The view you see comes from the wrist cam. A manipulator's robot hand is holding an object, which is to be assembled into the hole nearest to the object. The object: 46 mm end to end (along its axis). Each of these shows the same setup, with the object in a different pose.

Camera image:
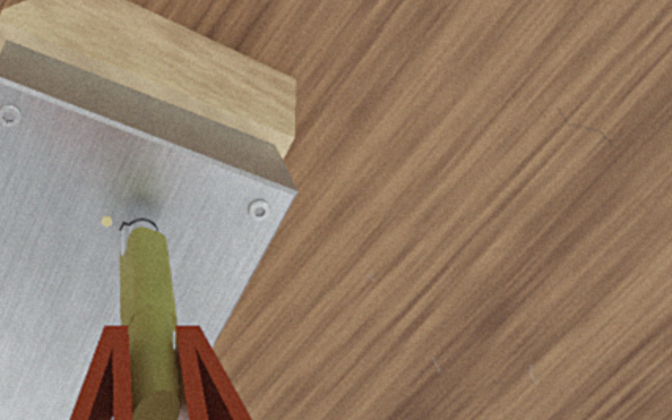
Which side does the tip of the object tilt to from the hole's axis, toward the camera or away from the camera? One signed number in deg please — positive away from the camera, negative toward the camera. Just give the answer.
0
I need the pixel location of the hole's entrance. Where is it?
(141, 233)

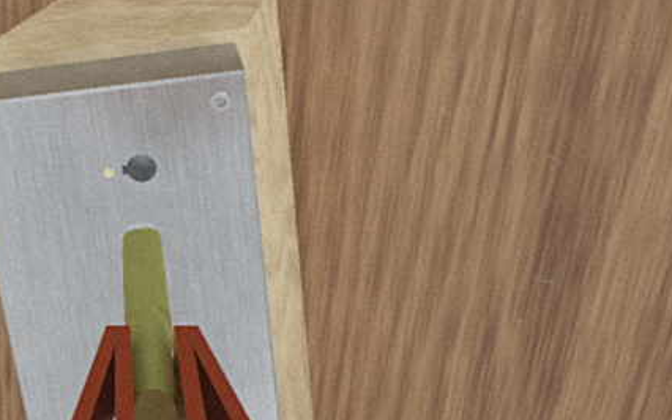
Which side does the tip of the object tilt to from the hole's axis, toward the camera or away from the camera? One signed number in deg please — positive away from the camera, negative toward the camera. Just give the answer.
-1
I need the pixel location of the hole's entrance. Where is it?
(141, 168)

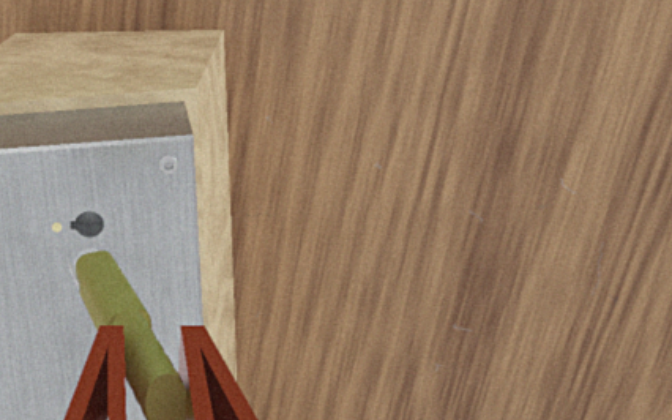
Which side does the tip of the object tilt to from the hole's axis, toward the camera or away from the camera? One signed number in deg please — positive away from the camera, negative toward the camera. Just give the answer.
8
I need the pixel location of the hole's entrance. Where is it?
(89, 224)

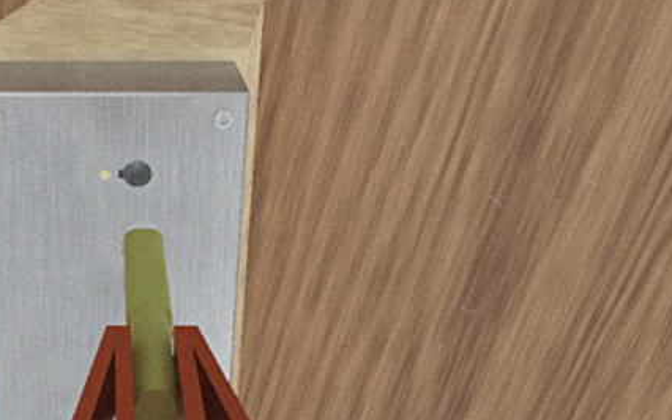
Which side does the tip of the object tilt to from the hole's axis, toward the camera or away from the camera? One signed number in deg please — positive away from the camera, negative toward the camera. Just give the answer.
0
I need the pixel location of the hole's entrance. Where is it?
(137, 173)

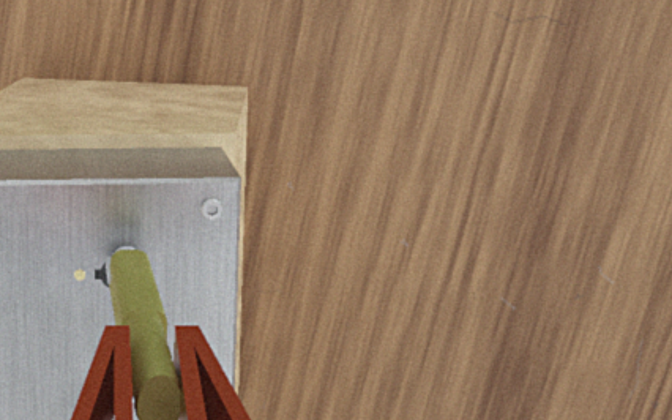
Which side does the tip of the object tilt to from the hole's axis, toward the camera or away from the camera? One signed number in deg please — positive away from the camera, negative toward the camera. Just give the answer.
0
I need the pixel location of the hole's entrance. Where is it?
(116, 273)

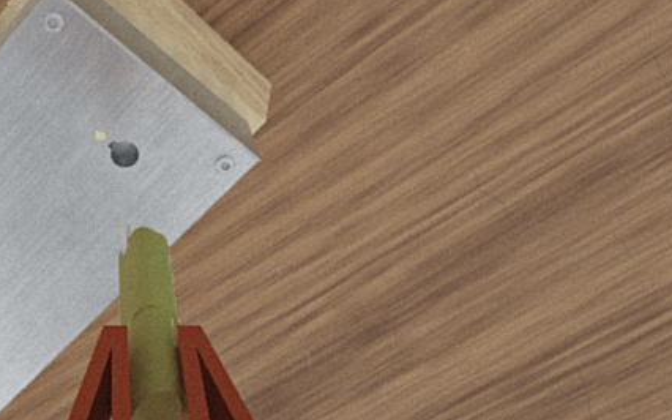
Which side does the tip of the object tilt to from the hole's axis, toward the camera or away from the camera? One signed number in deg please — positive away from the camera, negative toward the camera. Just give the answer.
0
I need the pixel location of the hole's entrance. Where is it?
(124, 154)

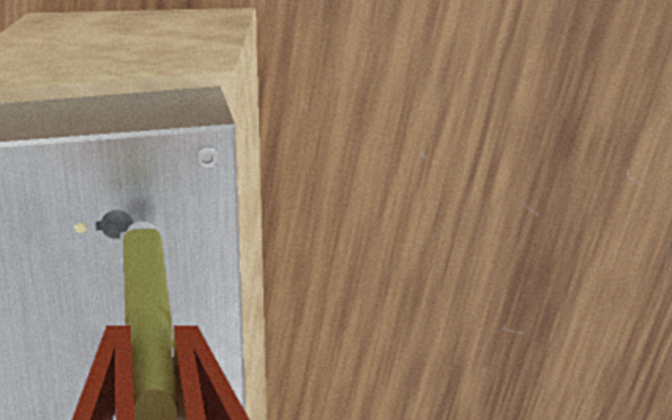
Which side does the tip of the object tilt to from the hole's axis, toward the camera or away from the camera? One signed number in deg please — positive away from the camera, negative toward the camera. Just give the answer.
0
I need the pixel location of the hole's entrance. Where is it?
(116, 224)
